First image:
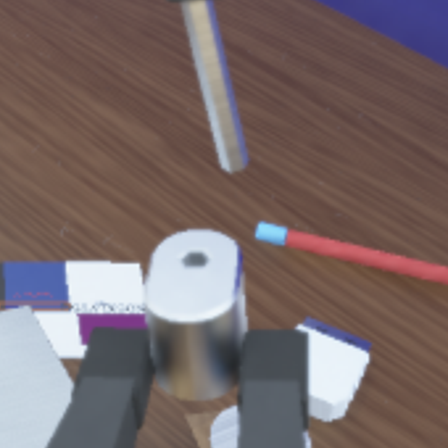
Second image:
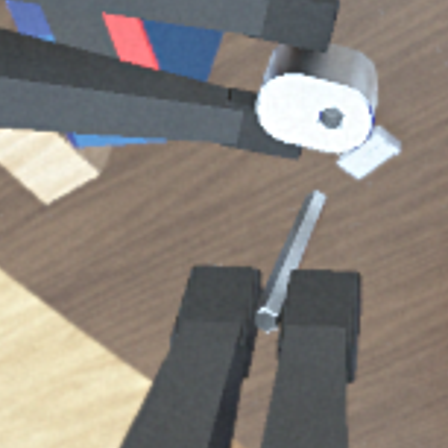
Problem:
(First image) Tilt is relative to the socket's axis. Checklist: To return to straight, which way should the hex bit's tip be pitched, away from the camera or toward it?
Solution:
The tip should be pitched 6° toward the camera.
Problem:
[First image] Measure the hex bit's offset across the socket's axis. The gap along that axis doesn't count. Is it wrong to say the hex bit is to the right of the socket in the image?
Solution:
No
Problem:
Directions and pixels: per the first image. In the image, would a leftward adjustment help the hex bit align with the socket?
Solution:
Yes
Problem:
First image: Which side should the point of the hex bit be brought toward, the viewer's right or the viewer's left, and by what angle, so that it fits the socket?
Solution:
The viewer's left, 9°
